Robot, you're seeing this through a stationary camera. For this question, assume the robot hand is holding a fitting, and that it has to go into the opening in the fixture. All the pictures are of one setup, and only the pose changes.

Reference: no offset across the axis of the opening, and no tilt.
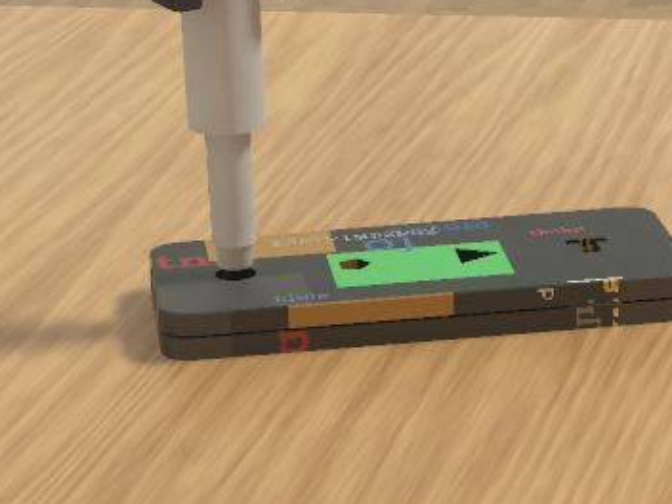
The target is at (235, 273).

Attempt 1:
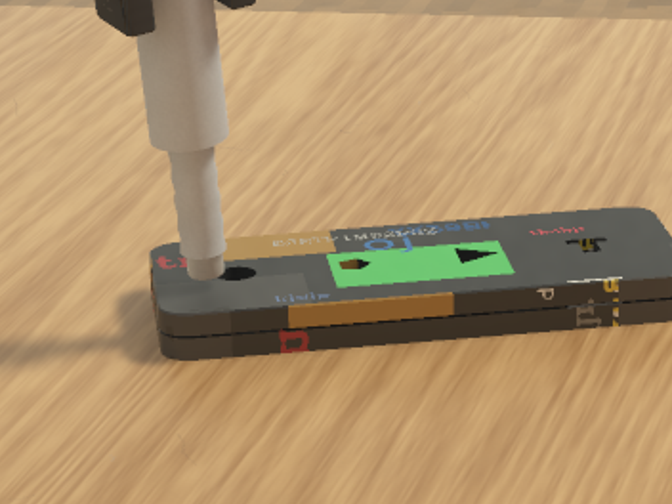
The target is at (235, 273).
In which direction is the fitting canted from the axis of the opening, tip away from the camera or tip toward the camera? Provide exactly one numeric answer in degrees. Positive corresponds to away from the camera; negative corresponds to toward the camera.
5

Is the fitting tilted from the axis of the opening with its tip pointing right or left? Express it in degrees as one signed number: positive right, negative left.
3

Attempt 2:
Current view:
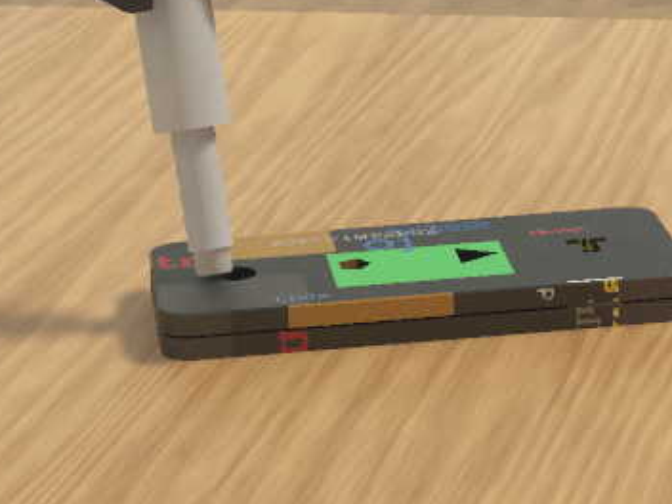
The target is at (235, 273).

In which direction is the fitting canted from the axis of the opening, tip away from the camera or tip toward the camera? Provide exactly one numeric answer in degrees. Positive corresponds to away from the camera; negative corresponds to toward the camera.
-15

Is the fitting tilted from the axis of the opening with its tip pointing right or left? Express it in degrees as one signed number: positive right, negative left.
5

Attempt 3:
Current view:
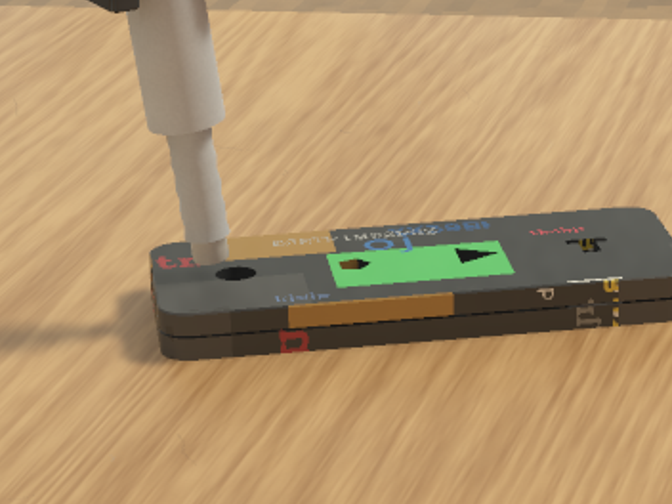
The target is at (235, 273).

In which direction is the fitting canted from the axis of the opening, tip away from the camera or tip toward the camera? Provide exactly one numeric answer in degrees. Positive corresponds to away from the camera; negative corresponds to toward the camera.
2

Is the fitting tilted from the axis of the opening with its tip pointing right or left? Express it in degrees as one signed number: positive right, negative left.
6

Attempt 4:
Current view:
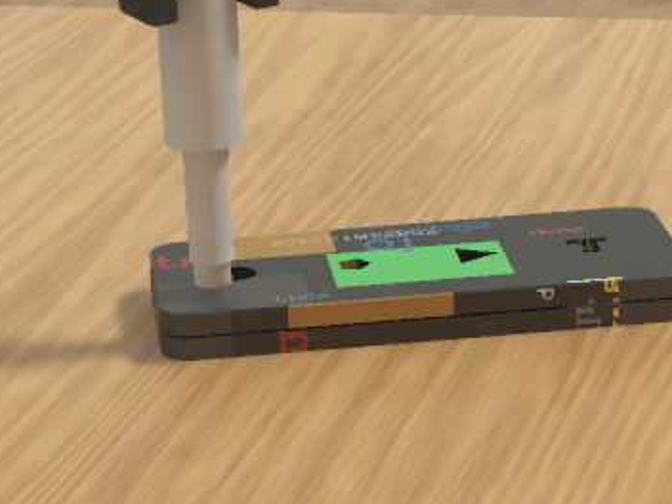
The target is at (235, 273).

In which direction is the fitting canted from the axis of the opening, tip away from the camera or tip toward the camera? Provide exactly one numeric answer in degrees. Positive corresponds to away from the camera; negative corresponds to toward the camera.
0

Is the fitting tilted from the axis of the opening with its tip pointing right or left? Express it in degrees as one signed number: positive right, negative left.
0

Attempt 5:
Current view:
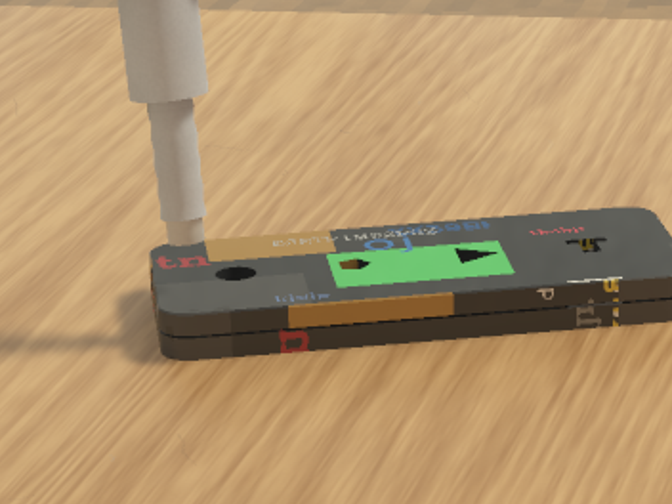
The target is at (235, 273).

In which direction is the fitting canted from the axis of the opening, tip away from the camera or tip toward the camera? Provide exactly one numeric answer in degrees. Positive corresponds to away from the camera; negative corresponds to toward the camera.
-7

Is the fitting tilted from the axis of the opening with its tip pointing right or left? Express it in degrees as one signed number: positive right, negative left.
3

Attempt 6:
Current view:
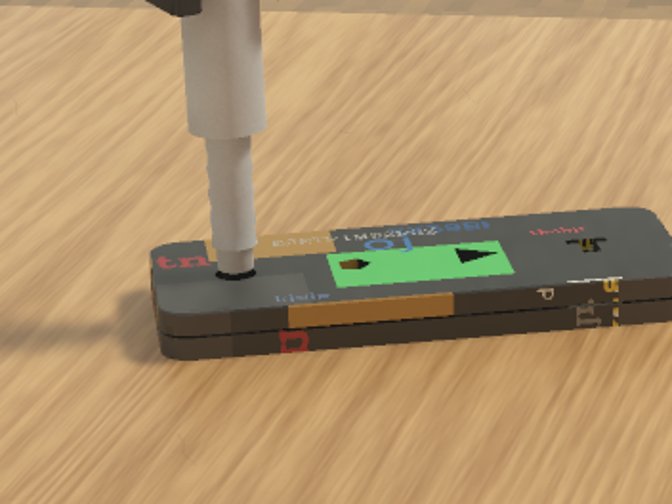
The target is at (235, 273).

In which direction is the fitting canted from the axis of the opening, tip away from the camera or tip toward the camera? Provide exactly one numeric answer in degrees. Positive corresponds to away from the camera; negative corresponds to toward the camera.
0

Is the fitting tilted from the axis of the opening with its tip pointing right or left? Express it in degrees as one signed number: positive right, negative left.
0

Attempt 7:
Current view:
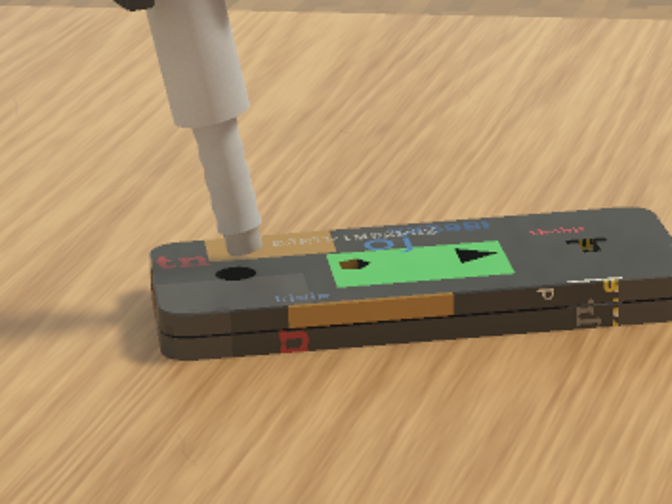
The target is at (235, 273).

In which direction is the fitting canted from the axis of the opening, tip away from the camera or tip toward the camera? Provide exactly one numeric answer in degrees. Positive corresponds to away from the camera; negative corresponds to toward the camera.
0

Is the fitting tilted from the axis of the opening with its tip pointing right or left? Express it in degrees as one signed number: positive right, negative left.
10
